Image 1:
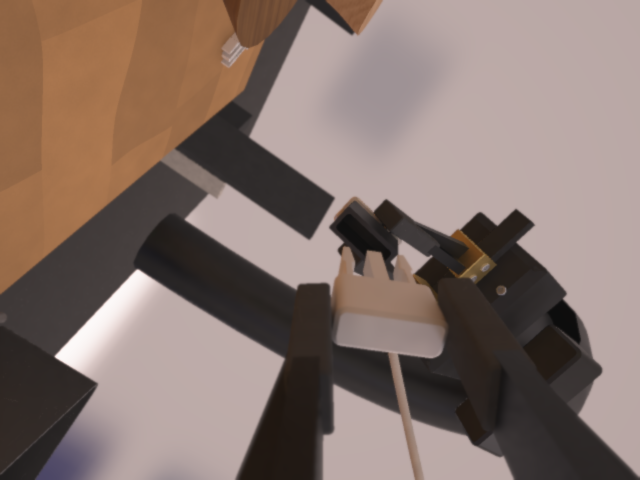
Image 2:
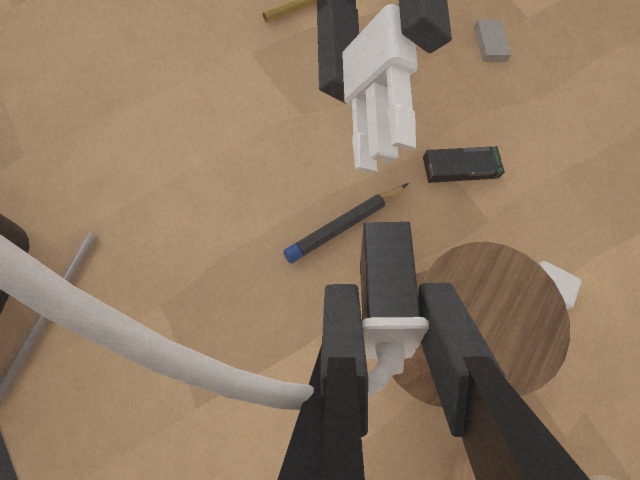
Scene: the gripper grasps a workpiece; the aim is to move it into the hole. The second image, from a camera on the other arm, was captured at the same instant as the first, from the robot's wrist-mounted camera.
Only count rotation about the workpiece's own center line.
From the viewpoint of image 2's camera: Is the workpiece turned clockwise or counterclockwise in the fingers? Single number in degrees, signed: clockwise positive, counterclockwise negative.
-11
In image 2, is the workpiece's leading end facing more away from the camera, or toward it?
Toward
